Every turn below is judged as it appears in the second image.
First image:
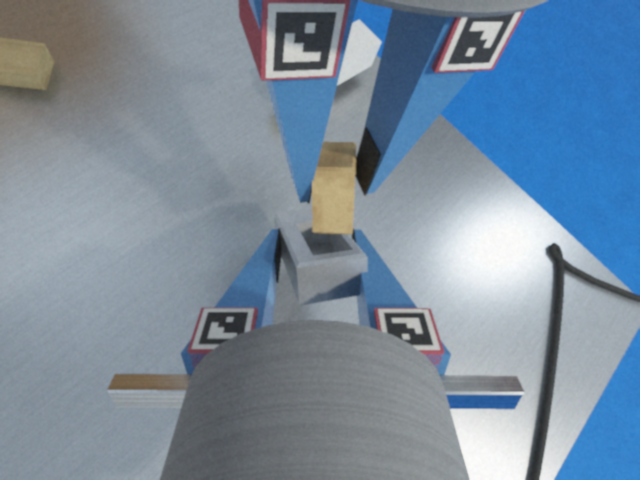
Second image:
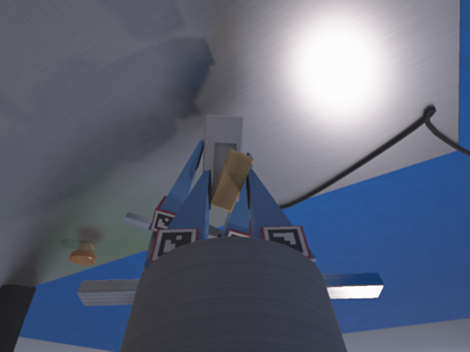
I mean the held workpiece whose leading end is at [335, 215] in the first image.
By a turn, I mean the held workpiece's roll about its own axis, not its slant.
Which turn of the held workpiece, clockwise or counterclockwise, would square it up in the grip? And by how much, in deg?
counterclockwise, 24.0°
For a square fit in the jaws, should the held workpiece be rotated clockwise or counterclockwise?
counterclockwise
